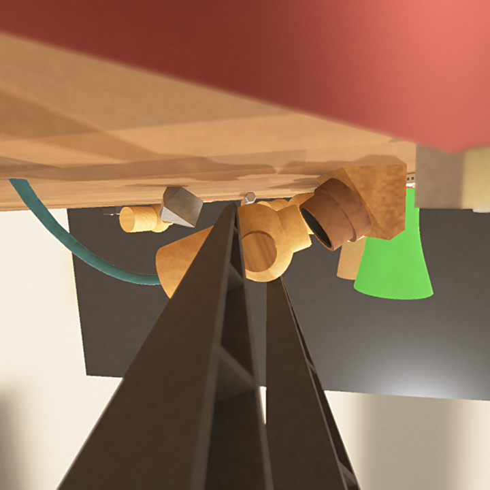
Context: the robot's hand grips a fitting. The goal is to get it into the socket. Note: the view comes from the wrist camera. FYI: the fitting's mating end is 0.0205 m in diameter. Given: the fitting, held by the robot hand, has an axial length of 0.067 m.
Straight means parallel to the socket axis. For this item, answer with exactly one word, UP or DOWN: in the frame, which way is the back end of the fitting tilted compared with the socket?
UP
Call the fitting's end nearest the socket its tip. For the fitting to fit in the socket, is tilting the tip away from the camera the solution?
Yes
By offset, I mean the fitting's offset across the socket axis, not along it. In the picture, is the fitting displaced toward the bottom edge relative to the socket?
No
